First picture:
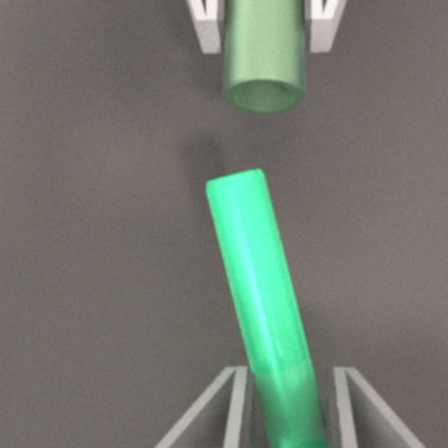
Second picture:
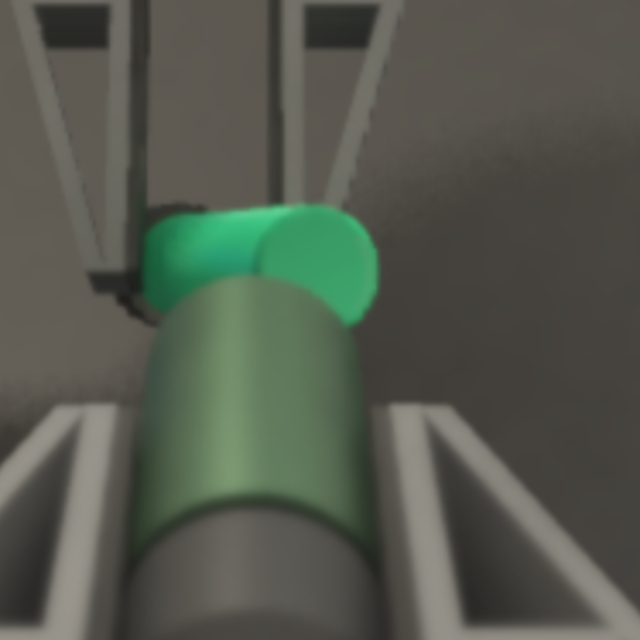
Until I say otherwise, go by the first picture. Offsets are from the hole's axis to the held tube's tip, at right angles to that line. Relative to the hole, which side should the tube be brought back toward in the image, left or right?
Right

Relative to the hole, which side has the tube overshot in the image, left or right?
Left

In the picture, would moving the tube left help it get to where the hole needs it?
No

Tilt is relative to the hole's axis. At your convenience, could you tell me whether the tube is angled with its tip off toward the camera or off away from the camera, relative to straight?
Toward

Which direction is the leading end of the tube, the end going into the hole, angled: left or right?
left

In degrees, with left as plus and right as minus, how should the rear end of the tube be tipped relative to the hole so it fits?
+15.2°
